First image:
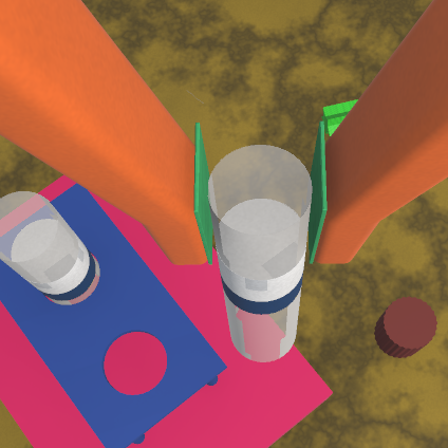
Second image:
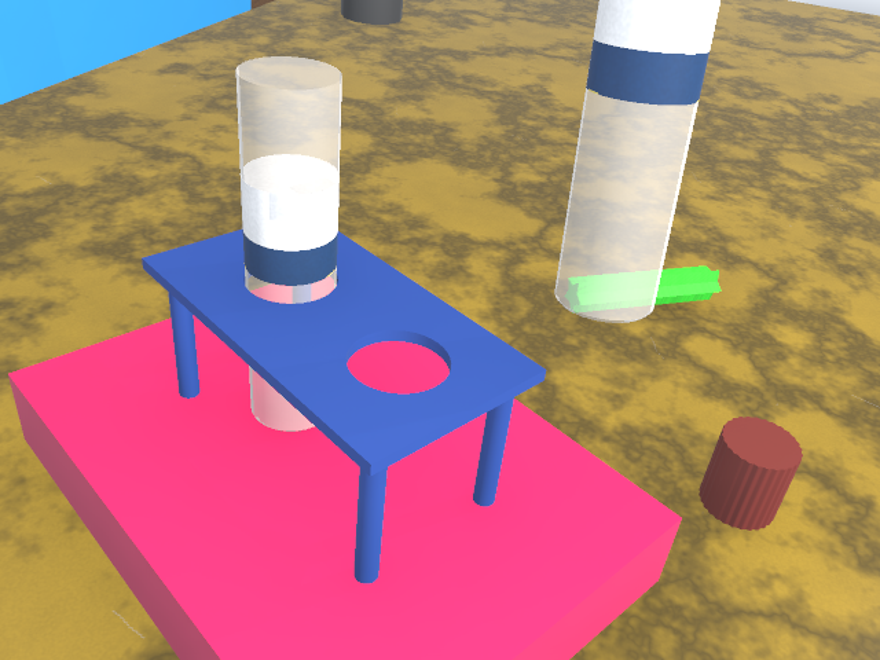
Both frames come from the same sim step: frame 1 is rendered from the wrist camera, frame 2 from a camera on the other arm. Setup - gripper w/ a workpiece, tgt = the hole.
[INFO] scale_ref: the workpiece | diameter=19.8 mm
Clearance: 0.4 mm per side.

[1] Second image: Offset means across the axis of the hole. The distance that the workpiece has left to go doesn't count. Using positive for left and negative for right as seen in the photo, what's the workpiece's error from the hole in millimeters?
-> -38 mm
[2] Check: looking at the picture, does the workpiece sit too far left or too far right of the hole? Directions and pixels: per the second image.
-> Too far right
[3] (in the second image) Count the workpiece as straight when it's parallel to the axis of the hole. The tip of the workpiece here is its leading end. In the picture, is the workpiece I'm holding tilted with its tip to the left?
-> No
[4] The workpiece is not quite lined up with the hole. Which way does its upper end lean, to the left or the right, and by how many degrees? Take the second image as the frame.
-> To the left, 2°
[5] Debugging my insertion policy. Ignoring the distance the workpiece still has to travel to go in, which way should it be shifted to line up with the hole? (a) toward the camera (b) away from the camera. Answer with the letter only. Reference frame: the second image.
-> a
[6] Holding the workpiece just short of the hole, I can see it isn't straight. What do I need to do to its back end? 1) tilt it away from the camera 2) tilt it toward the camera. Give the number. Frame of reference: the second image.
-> 2
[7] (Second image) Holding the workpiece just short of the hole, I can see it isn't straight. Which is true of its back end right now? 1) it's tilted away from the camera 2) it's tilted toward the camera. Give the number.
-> 1
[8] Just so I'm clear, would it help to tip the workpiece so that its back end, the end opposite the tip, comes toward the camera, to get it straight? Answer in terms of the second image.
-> Yes
